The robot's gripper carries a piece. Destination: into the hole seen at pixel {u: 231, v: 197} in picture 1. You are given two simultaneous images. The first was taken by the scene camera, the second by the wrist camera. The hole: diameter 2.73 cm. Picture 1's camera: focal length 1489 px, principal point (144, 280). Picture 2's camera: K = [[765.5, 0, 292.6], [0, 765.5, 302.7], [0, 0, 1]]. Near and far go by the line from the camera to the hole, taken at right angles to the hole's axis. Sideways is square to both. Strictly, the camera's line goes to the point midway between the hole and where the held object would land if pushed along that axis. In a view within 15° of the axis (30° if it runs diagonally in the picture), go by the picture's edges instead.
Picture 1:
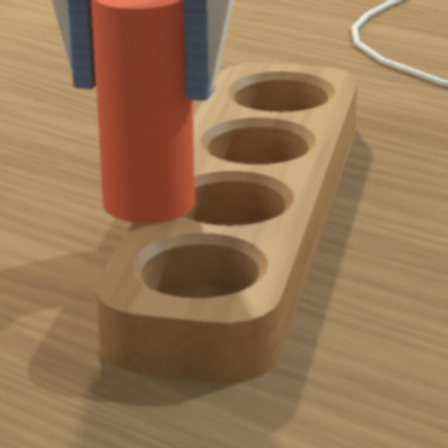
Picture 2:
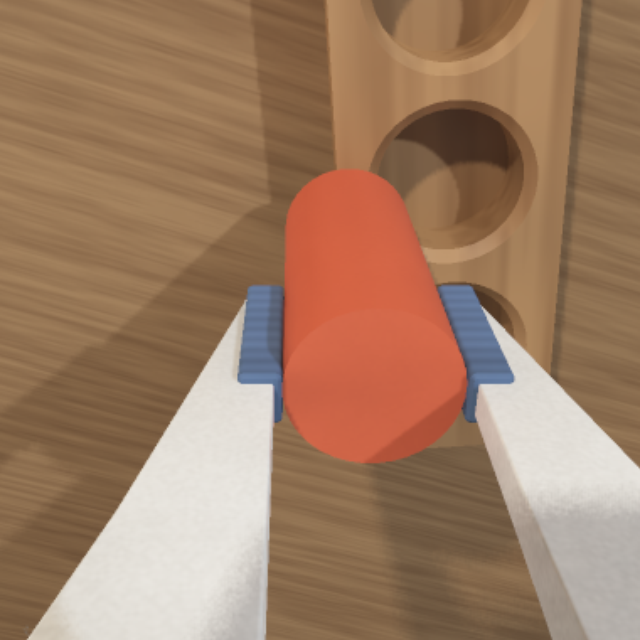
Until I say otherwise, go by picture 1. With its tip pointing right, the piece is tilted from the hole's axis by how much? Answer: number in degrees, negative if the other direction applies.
0
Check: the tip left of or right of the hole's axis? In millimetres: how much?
21 mm left
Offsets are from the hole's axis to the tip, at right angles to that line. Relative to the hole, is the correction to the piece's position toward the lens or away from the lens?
Away from the lens
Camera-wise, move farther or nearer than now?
Farther
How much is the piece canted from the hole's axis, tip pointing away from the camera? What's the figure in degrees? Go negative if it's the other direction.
0
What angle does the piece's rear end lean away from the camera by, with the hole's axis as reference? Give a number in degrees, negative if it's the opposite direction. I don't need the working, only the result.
0
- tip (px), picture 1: (148, 202)
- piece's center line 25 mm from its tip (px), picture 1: (145, 109)
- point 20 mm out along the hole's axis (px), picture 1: (230, 123)
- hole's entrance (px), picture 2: (451, 185)
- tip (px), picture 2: (347, 228)
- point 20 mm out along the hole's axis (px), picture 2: (475, 226)
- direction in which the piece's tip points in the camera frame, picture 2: [0.00, -0.46, 0.89]
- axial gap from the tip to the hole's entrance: 0 mm
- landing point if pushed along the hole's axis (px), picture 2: (347, 227)
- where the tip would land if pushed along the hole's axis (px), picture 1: (148, 202)
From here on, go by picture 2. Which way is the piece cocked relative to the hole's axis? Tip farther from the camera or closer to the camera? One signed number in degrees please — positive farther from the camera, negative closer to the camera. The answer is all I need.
0
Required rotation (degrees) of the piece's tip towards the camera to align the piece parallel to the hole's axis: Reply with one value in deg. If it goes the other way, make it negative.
0
